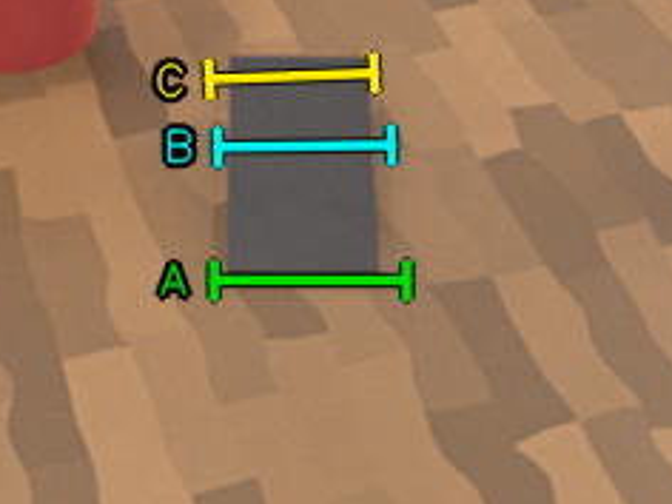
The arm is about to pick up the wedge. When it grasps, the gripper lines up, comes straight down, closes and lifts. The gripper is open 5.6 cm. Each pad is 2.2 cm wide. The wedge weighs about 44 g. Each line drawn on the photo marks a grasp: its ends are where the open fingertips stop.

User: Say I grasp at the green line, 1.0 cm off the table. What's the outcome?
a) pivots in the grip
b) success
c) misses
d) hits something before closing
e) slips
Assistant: c
